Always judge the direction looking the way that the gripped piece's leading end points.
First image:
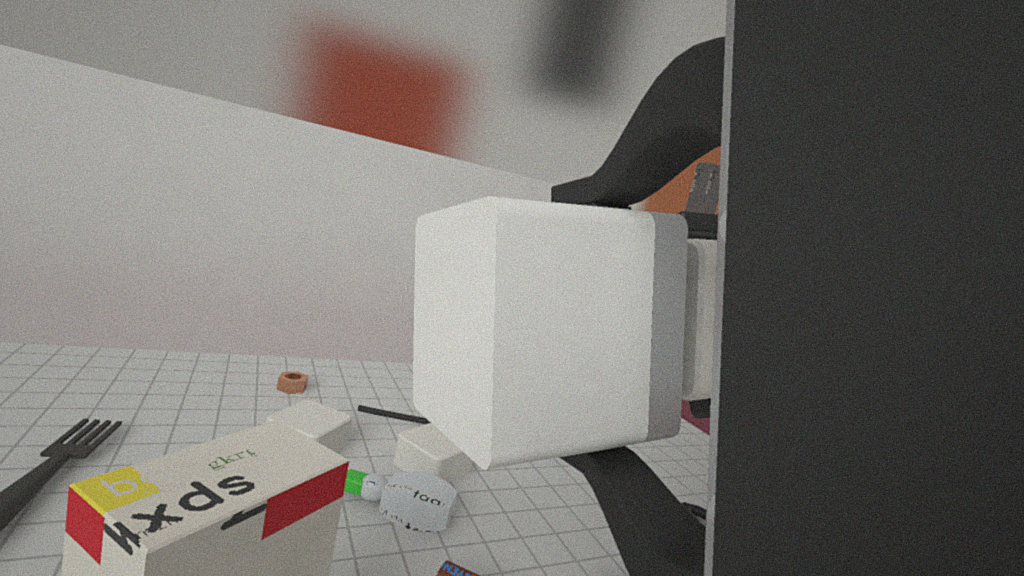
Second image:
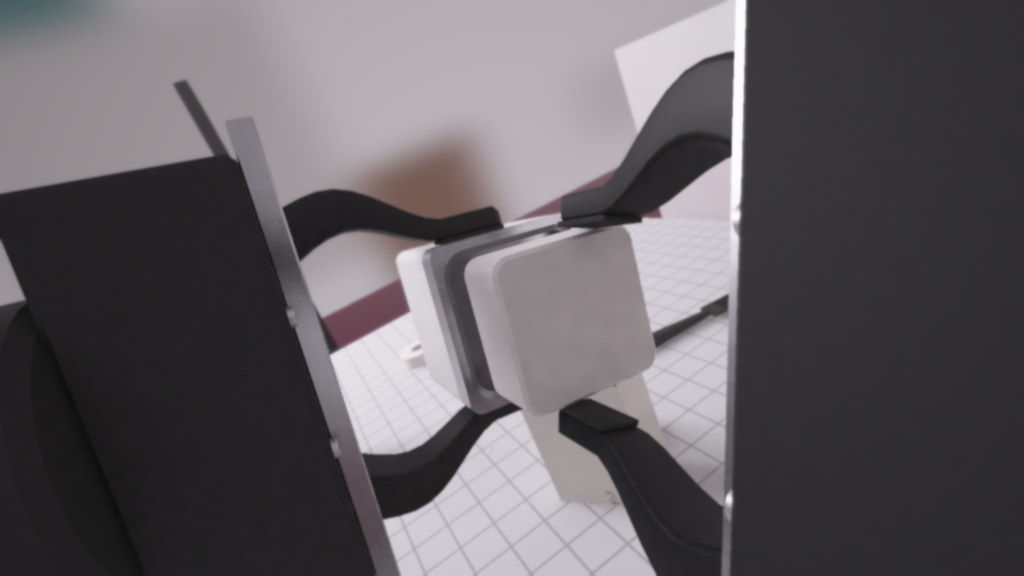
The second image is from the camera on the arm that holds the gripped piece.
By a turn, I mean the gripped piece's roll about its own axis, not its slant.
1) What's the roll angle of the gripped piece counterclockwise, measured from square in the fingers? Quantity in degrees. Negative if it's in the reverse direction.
16.3
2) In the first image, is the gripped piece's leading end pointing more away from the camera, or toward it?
Toward
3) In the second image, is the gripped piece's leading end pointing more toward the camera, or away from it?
Away
